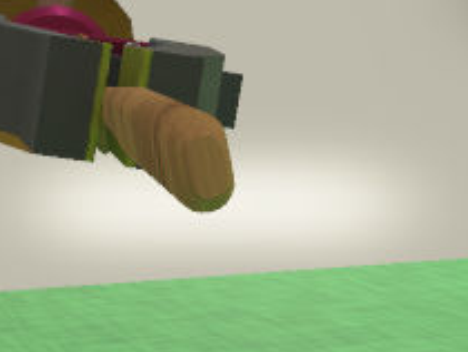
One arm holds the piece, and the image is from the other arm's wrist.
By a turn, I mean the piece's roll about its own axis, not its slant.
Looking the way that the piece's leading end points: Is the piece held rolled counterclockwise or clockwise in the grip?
clockwise
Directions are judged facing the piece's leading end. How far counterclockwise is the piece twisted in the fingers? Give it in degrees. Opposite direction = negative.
21
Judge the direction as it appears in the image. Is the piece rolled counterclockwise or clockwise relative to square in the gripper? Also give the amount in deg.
counterclockwise, 21 degrees
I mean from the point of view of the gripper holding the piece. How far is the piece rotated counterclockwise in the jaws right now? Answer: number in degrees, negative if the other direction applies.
-21
